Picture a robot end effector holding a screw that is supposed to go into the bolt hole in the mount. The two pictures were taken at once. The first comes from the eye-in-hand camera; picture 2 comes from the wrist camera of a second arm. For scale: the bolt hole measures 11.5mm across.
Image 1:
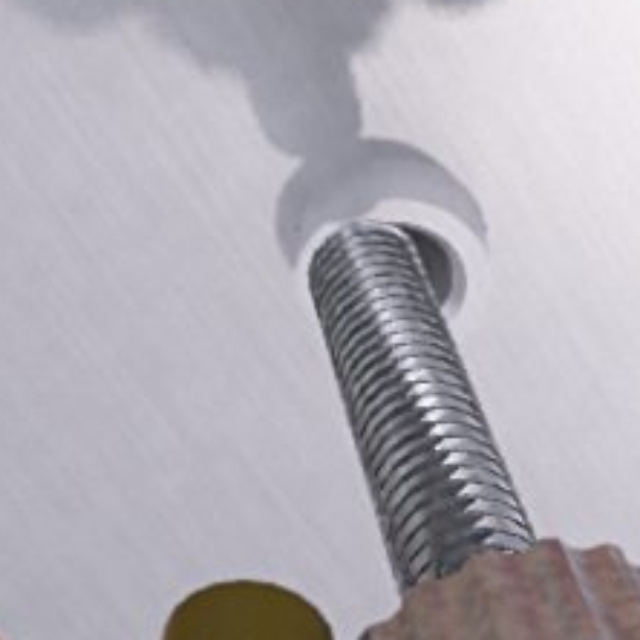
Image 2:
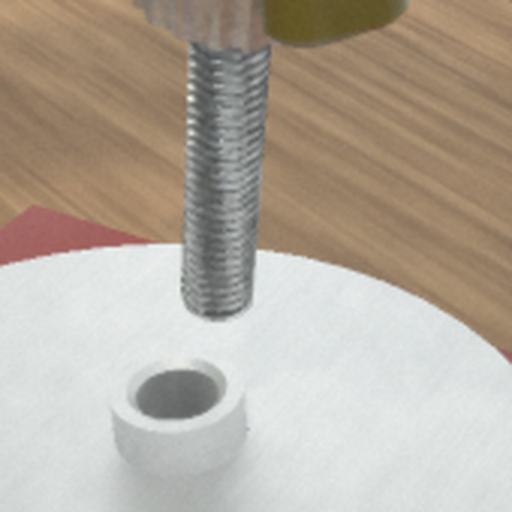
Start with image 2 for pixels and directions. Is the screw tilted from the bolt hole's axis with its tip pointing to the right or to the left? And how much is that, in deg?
5.4° left
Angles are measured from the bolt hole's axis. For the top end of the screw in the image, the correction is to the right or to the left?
left
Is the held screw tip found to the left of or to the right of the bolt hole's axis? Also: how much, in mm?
6.7 mm right
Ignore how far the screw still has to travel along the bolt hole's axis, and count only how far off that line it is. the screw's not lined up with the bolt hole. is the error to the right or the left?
to the right
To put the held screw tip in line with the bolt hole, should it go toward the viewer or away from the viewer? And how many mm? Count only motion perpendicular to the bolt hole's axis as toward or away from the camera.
6.0 mm toward
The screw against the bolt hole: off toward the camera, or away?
away
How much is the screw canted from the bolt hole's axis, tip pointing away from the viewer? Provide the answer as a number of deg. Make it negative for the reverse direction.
+10.2
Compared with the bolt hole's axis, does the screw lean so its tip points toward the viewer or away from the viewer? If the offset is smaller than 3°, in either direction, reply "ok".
Away
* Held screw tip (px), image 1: (361, 267)
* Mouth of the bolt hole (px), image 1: (393, 285)
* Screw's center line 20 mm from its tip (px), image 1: (410, 403)
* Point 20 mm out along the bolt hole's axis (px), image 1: (393, 419)
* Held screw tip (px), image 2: (216, 298)
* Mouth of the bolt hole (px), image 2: (176, 388)
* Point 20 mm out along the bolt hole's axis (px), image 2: (163, 268)
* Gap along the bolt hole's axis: 10.2 mm
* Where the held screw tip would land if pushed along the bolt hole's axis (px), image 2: (222, 356)
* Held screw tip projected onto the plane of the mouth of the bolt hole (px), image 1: (363, 206)
